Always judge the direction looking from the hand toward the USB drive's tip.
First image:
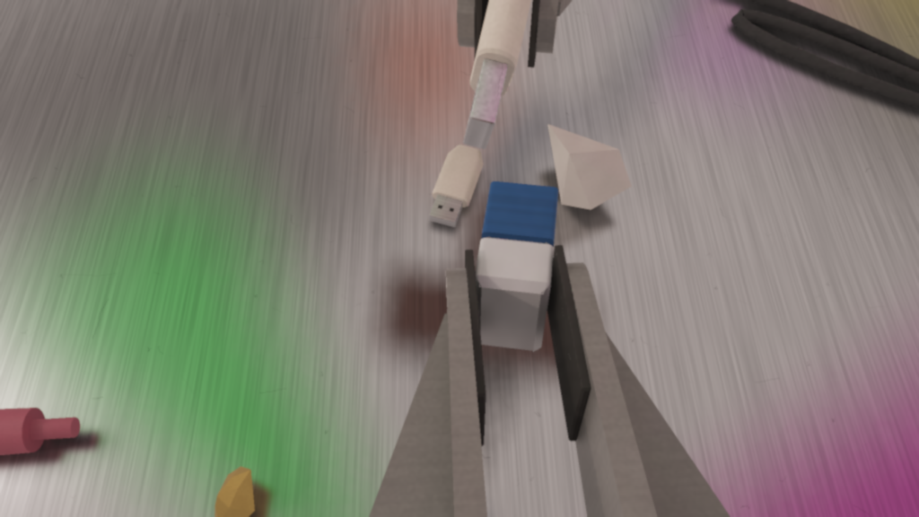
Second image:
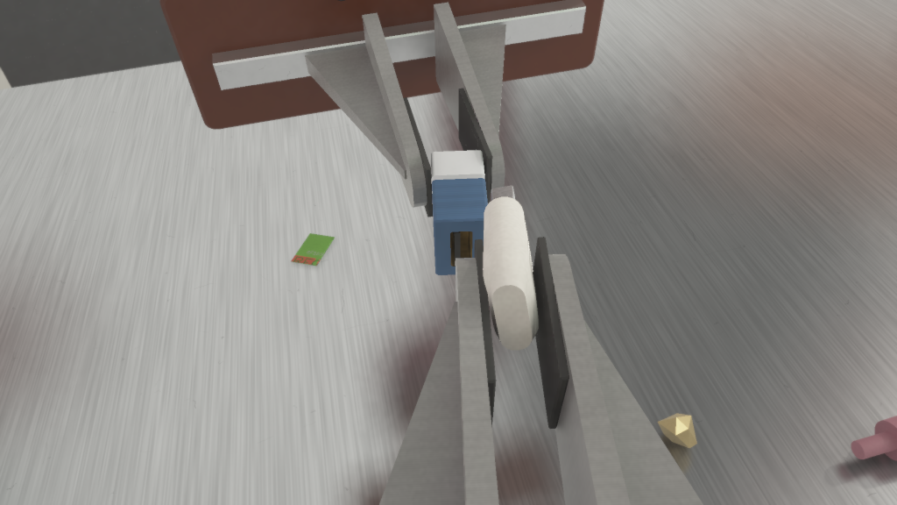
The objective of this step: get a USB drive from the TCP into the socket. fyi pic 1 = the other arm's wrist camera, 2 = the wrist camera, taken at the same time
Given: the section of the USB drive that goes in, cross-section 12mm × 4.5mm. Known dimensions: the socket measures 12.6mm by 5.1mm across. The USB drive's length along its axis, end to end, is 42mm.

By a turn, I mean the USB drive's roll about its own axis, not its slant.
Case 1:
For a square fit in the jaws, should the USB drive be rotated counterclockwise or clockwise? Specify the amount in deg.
clockwise, 10 degrees
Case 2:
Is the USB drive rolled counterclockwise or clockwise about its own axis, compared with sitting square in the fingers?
counterclockwise
